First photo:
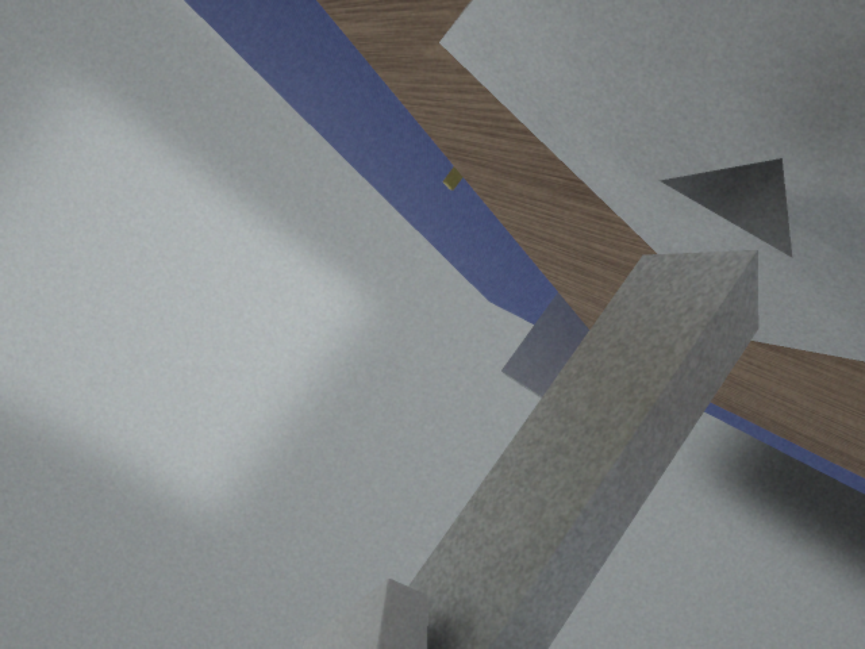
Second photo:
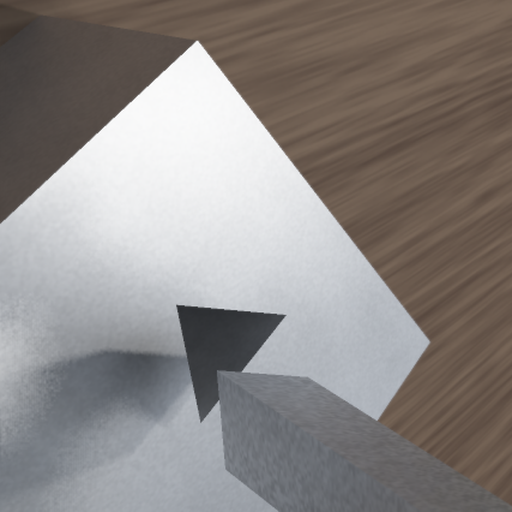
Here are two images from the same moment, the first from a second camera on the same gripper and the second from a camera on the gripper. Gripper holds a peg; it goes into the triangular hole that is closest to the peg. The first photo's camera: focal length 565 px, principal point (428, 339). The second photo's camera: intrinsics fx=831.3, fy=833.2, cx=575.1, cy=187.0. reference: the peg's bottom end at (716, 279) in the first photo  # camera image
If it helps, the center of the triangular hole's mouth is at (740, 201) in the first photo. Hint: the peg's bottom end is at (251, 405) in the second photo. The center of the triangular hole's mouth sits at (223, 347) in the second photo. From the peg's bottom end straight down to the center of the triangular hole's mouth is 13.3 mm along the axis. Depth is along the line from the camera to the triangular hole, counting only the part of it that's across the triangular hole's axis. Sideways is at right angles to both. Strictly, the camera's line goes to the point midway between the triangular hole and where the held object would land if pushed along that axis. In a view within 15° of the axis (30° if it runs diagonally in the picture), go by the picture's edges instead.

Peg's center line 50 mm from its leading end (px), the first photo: (487, 616)
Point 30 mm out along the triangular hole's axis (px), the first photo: (614, 376)
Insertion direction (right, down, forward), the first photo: [0.59, -0.81, 0.04]
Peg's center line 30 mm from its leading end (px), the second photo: (384, 498)
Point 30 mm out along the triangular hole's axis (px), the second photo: (349, 406)
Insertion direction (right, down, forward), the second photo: [-0.84, -0.19, 0.52]
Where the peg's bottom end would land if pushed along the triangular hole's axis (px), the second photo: (199, 378)
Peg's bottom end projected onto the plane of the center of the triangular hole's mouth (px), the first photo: (775, 196)
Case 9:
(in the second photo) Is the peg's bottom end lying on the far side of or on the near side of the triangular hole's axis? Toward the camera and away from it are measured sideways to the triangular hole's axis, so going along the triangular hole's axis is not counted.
Near side
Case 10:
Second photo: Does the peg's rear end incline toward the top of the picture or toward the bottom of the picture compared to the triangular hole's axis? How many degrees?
Down, 5.4 degrees
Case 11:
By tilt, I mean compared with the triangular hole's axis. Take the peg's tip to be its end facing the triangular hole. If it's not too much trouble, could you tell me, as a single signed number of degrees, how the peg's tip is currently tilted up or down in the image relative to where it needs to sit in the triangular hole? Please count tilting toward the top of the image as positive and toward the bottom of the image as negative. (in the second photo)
+5.4°
